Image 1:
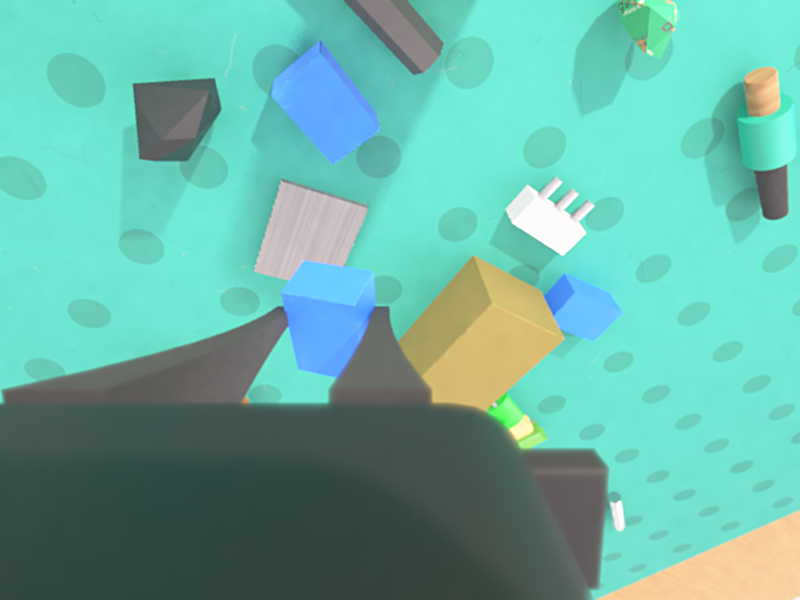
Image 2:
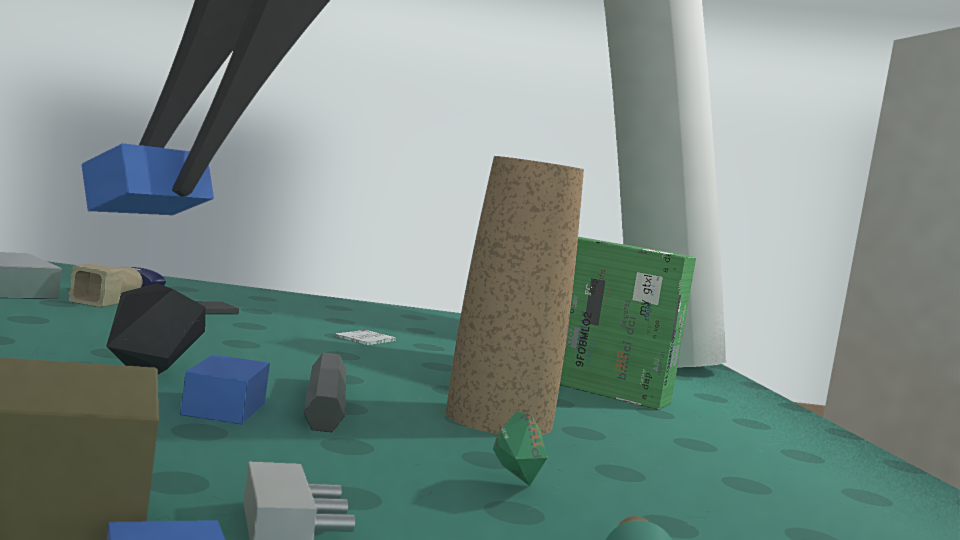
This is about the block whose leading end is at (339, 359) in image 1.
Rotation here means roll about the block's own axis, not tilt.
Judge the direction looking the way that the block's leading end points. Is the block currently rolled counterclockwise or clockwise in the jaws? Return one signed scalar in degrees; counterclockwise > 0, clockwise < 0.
-16
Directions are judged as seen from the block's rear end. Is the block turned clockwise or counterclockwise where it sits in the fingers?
Clockwise
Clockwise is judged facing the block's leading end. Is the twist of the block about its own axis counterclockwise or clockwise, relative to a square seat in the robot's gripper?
Counterclockwise
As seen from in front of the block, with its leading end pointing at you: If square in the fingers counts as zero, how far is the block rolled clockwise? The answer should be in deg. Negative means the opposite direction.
-16
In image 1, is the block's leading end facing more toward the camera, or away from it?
Away
